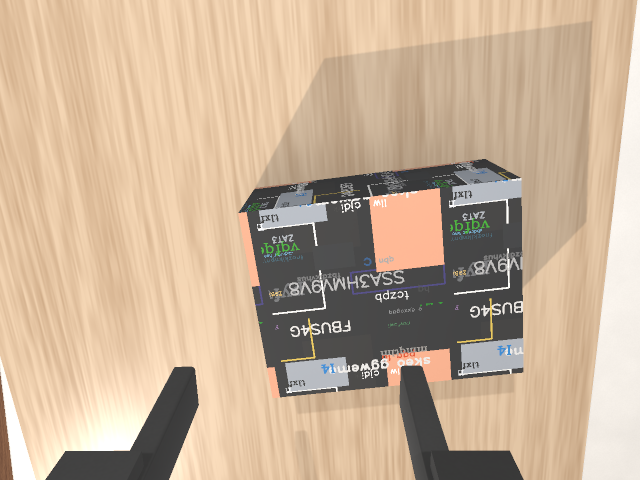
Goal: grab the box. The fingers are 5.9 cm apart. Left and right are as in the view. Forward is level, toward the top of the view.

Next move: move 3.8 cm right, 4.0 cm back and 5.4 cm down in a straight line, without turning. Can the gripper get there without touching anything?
Yes.
